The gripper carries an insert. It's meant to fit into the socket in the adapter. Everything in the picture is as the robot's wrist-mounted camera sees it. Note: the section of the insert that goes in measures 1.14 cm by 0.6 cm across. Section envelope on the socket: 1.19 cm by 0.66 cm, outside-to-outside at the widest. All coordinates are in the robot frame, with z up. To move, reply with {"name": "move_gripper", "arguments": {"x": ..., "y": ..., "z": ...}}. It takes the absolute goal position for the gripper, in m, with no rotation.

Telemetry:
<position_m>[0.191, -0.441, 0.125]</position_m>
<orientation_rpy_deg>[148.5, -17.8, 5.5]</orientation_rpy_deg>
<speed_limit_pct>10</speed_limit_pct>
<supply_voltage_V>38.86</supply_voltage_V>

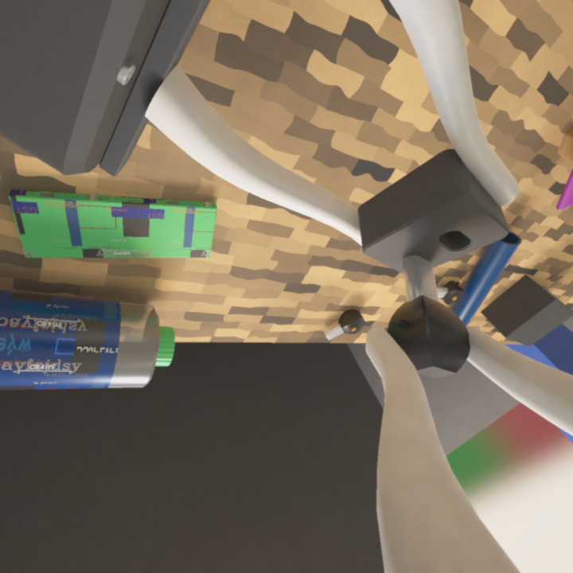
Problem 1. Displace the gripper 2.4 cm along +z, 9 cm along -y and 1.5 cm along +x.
{"name": "move_gripper", "arguments": {"x": 0.206, "y": -0.531, "z": 0.149}}
